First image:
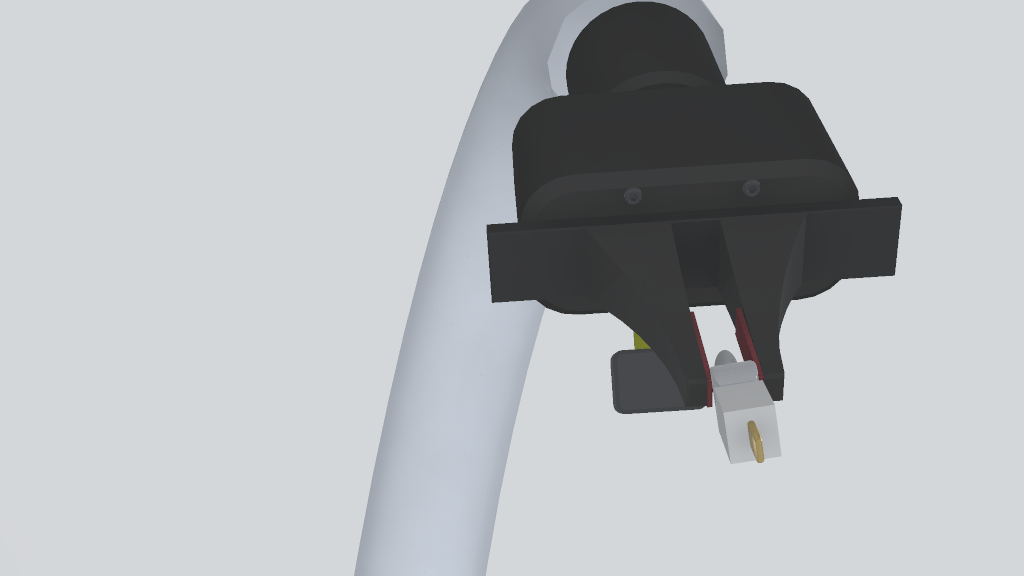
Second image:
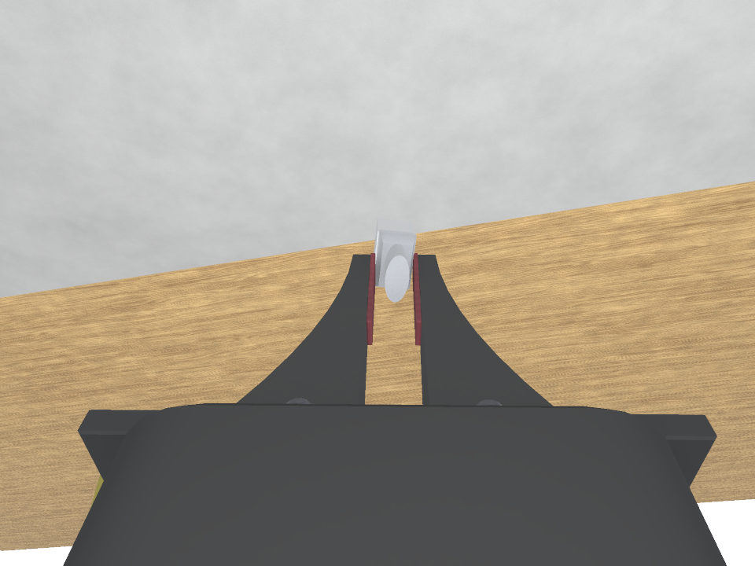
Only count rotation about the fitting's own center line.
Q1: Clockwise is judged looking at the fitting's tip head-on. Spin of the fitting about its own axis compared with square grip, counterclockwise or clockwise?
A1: counterclockwise

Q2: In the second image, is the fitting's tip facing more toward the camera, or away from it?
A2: away
